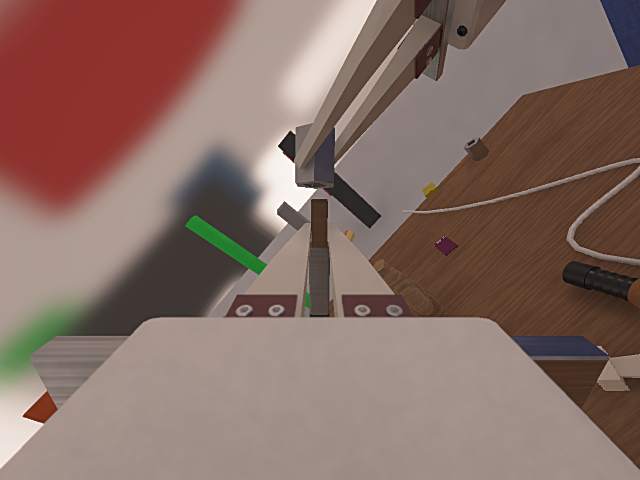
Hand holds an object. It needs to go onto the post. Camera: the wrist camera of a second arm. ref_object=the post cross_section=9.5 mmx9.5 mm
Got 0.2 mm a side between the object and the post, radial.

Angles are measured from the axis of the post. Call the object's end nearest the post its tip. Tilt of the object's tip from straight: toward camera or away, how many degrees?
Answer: Toward, 19°
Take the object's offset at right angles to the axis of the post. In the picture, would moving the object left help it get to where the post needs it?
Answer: No
